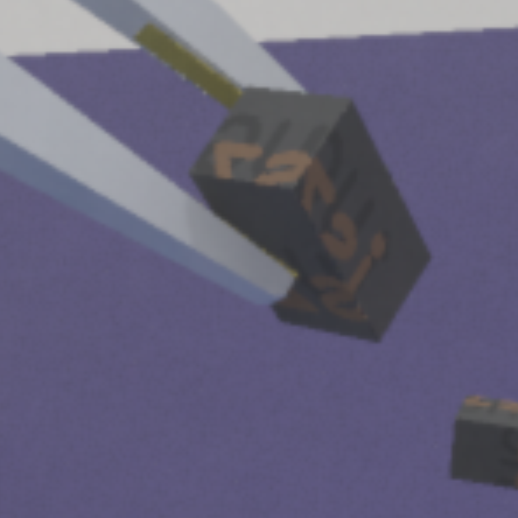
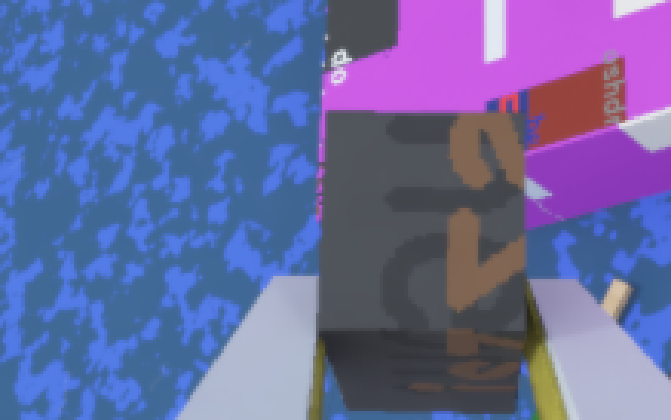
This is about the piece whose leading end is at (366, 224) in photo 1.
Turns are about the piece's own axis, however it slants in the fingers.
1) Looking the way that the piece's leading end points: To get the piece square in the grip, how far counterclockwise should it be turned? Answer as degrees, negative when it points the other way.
-3.7

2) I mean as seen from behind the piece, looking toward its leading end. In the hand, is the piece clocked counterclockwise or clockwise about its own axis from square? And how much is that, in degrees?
Counterclockwise, 3.7°
